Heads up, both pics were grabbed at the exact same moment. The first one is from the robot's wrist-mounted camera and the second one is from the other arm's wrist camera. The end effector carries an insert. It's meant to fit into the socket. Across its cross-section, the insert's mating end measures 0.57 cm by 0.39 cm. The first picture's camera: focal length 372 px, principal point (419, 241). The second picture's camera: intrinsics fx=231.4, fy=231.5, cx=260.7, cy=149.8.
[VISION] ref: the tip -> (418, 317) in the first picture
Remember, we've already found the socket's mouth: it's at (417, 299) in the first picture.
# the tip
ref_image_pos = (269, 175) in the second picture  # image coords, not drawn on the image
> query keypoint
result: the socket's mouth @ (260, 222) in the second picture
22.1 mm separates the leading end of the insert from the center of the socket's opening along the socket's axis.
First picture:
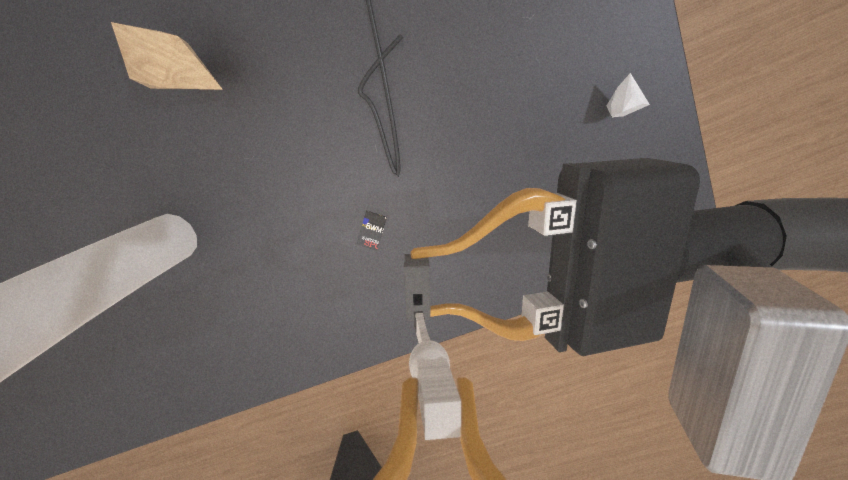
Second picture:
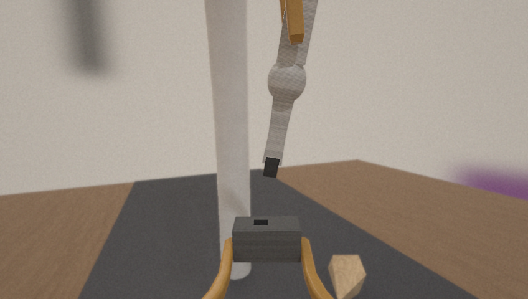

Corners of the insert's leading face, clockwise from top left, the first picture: (413, 311), (422, 310), (422, 323), (413, 323)
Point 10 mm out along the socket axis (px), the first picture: (418, 310)
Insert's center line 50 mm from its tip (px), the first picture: (434, 383)
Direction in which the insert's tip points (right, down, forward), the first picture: [-0.10, -0.19, 0.98]
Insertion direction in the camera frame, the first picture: [-0.02, -0.35, 0.93]
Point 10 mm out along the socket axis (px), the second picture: (260, 201)
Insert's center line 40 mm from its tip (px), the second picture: (287, 77)
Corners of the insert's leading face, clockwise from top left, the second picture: (263, 172), (276, 174), (276, 178), (262, 176)
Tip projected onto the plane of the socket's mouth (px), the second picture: (269, 222)
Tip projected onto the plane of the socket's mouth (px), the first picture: (417, 292)
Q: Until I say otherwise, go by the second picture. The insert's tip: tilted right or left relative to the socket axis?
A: Left
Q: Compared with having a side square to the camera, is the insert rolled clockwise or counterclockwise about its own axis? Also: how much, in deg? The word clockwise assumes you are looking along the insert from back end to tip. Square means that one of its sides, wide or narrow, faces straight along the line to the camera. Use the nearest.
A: Can't tell exactly from this view: probably between 18° clockwise and 16° counterclockwise. A closer look or another angle would help.
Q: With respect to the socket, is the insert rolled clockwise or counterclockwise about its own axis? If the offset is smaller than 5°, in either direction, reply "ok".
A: ok
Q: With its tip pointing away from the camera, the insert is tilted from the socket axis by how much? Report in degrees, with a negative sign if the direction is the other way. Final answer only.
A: 5
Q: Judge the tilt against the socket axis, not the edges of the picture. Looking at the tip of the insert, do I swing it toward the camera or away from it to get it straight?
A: Toward
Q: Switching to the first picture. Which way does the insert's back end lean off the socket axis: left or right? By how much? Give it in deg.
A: Right, 5°
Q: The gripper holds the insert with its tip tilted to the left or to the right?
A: The tip is tilted to the left.
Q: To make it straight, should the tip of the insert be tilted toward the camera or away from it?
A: The tip should be tilted 10° toward the camera.
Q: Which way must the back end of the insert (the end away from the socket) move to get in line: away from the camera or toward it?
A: Away from the camera
